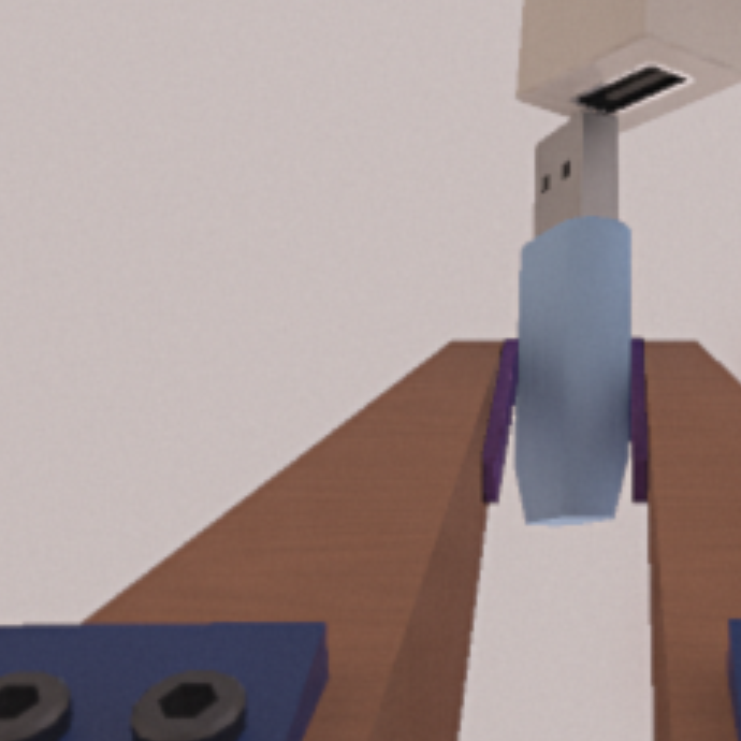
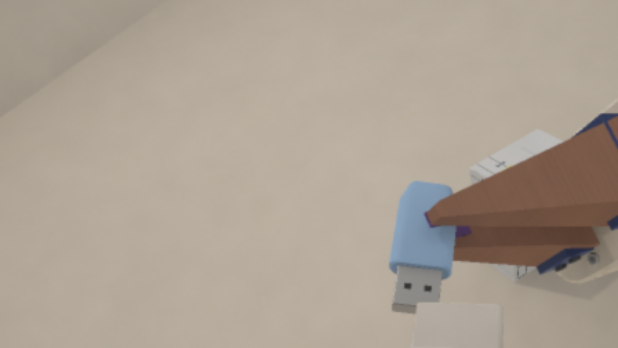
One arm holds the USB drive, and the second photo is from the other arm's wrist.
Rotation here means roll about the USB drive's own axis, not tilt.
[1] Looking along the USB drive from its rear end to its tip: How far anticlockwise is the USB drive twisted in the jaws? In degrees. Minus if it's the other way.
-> -27.2
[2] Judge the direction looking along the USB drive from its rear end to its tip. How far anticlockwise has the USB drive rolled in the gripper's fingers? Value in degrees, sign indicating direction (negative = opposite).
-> -27.2
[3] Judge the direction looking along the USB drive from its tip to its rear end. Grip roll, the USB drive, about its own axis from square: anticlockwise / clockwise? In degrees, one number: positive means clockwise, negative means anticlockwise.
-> -27.2
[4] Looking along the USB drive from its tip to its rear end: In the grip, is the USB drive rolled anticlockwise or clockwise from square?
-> Anticlockwise
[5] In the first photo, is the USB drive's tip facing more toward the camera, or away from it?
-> Away
